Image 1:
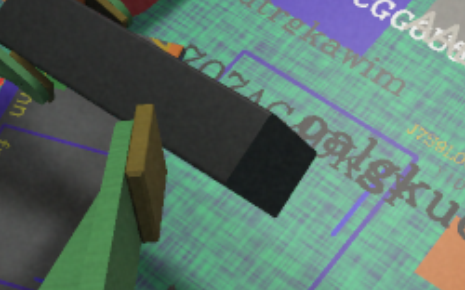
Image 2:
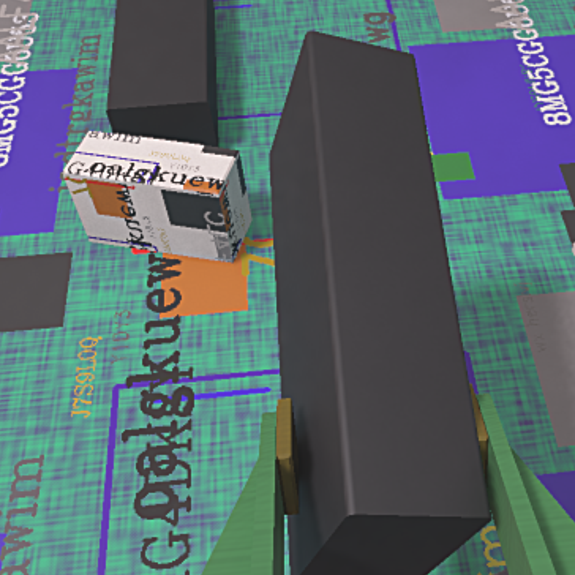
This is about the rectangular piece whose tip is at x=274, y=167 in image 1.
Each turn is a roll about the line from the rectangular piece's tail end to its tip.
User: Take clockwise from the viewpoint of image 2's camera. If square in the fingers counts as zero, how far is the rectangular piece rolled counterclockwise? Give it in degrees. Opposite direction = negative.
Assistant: -19
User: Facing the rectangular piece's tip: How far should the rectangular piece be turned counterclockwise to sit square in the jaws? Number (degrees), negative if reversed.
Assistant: -19
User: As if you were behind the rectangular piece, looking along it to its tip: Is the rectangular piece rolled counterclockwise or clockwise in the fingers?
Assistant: Clockwise
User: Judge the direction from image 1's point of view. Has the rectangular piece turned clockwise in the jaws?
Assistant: No
